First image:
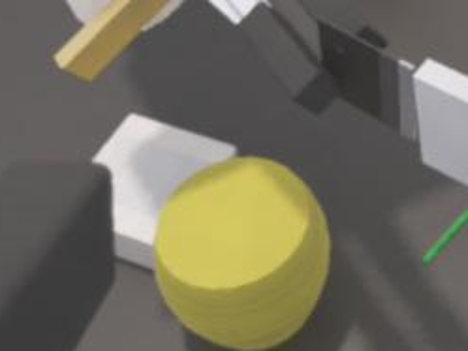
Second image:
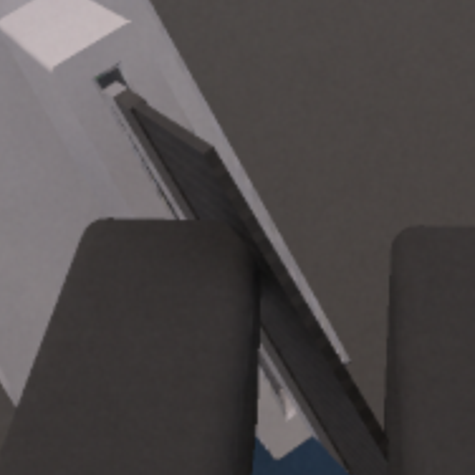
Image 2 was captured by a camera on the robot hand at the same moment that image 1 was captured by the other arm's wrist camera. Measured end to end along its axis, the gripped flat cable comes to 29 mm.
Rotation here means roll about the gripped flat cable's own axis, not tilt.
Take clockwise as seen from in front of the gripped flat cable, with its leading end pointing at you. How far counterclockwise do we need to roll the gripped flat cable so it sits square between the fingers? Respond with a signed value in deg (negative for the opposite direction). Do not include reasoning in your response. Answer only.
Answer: 33

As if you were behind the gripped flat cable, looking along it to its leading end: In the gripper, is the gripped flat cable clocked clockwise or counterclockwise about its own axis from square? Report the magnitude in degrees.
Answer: counterclockwise, 33°

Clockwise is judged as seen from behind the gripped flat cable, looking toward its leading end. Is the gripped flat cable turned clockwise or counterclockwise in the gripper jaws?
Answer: counterclockwise

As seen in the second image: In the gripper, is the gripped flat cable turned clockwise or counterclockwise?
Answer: counterclockwise
